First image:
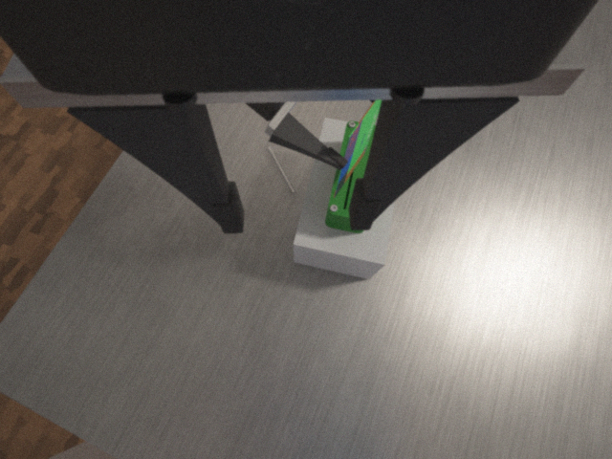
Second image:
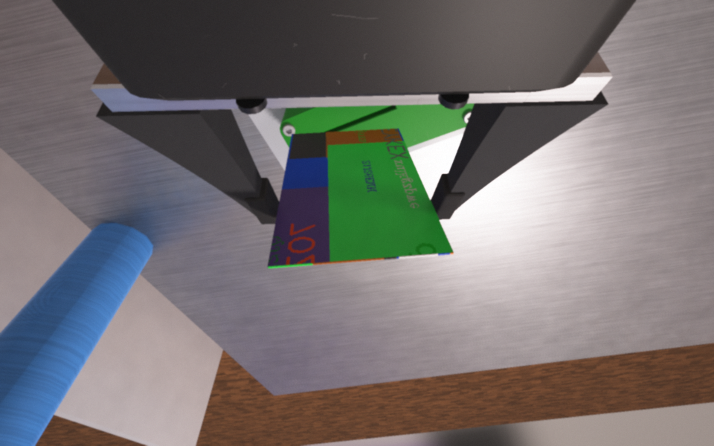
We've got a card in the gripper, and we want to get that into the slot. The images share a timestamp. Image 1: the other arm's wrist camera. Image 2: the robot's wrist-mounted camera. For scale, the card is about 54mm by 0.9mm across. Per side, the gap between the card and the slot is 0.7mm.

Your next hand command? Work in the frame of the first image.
Twist the card 20° counterclockwise, as seen from its rear end. Move the card 2 mm right. Then slide it straight in.

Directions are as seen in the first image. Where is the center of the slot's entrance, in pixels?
(349, 182)

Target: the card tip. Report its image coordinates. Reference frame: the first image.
(349, 175)

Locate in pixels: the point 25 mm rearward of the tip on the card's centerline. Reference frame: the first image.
(353, 160)

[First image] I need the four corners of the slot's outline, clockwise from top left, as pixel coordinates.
(353, 157), (356, 157), (345, 209), (343, 208)

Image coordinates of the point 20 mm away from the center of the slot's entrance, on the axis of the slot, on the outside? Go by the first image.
(353, 172)

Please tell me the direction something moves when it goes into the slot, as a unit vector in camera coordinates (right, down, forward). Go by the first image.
[0.00, 0.32, 0.95]

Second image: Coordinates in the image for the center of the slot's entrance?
(346, 125)

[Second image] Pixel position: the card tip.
(345, 131)

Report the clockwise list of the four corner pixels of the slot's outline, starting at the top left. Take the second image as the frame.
(300, 141), (394, 104), (395, 108), (302, 145)

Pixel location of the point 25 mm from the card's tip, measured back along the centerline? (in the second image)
(348, 156)

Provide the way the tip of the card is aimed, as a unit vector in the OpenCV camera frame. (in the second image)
[-0.08, -0.66, 0.74]

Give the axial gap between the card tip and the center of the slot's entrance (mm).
12 mm

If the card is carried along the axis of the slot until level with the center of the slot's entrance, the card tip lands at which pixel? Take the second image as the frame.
(345, 121)

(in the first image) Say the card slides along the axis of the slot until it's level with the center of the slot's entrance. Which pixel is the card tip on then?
(347, 181)
